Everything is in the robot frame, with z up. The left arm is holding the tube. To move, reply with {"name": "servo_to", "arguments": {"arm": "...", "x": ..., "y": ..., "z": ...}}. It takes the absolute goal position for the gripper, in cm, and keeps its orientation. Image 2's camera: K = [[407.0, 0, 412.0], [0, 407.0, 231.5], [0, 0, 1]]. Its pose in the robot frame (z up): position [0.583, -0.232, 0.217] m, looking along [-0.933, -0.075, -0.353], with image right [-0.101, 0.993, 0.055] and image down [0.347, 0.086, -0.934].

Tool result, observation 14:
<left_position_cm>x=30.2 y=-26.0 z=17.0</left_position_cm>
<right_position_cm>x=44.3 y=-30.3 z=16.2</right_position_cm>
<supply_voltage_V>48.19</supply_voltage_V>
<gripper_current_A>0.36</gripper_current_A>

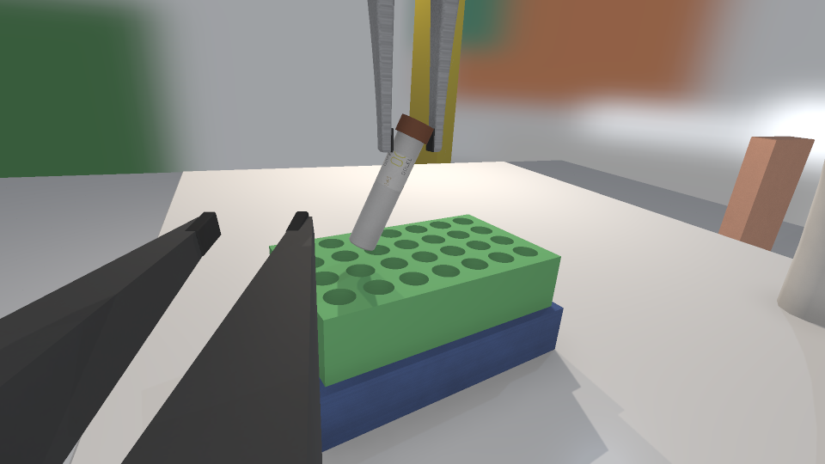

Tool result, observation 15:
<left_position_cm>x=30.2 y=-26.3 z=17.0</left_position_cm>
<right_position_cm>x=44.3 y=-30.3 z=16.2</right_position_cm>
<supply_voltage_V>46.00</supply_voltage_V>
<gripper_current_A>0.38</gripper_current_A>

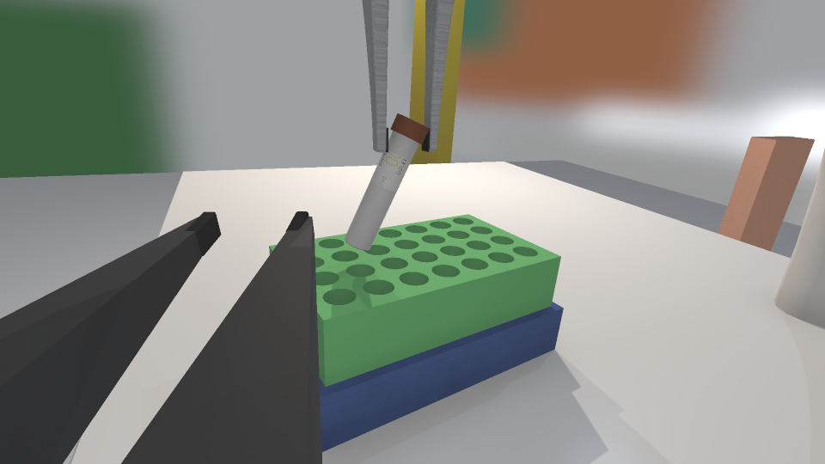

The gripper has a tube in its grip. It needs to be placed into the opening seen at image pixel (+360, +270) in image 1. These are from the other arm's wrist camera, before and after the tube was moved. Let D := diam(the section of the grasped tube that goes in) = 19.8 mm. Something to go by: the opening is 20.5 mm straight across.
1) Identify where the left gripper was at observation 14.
x=30.2 y=-26.0 z=17.0

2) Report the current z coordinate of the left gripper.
17.0 cm

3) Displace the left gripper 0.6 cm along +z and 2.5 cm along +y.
{"name": "servo_to", "arguments": {"arm": "left", "x": 30.2, "y": -23.8, "z": 17.6}}
